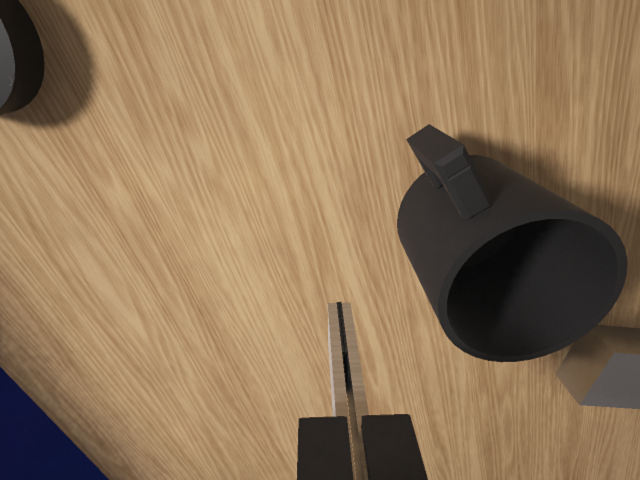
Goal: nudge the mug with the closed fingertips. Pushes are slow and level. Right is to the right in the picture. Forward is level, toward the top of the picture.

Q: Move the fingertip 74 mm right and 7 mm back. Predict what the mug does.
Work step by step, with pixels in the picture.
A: The push goes from [338, 321] to [494, 331].
In the picture, it goes mostly right.
The center of mass is at [478, 234]. Projected to the push's height, it's at [506, 264].
The push's line passes below the center of mass.
Pushing right, below the center of mass, turns it counterclockwise.
Answer: It slides, and turns counterclockwise by about 35° (seen from above).

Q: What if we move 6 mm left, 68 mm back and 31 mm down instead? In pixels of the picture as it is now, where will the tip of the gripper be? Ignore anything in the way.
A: [322, 374]

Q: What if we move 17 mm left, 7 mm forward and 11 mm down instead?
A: [300, 294]

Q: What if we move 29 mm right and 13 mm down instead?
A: [396, 303]

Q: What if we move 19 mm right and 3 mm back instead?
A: [379, 326]

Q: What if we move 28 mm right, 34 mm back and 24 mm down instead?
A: [383, 339]

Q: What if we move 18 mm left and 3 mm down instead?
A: [299, 318]

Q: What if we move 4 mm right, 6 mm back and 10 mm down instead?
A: [345, 317]

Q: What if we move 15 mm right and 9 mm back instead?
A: [369, 337]
